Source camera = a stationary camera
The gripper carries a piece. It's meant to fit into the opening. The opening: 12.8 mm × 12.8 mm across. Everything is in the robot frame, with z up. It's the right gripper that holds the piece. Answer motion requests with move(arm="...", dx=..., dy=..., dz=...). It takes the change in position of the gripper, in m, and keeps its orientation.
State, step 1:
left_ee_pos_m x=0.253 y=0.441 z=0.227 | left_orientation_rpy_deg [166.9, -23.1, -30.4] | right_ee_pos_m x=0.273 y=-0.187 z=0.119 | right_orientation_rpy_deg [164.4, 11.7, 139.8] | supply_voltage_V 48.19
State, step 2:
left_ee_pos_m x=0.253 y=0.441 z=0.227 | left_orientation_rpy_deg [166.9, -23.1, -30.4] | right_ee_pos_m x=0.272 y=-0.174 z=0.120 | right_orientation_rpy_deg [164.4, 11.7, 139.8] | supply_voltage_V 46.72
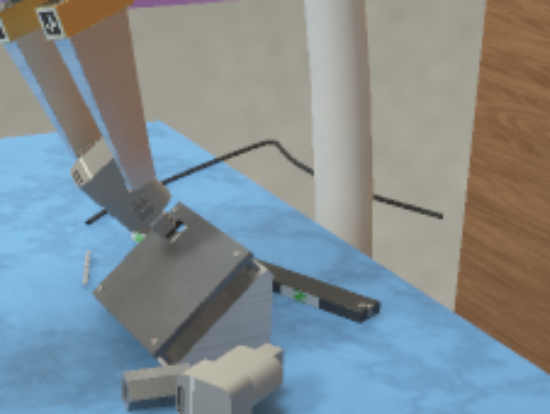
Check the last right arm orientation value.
[164.4, 11.7, 139.8]

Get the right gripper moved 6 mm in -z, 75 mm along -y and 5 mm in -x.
move(arm="right", dx=-0.005, dy=-0.075, dz=-0.006)

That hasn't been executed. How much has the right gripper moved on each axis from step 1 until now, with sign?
x=-0.001 y=0.013 z=0.001
